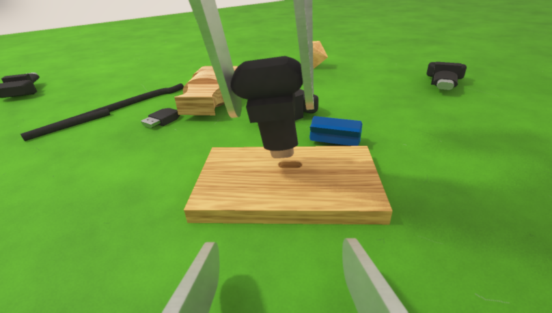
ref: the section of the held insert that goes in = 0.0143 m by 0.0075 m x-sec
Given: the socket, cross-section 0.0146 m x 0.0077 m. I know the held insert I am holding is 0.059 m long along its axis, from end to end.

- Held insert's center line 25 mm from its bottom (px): x=275, y=120
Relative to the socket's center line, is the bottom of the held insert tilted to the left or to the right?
Right
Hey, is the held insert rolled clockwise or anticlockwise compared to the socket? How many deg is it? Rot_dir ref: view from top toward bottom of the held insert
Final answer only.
Clockwise, 1 degree
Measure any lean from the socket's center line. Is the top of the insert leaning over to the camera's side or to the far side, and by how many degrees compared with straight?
To the camera's side, 10 degrees.
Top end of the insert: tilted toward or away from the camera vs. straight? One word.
toward
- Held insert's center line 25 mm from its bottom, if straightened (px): x=281, y=116
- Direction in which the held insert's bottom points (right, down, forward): [0.16, 0.74, 0.66]
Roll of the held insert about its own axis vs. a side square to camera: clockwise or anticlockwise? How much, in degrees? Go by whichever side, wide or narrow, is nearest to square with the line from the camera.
Clockwise, 10 degrees
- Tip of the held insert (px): x=282, y=154
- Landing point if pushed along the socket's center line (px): x=282, y=163
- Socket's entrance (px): x=290, y=164
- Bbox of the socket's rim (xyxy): [278, 160, 301, 167]
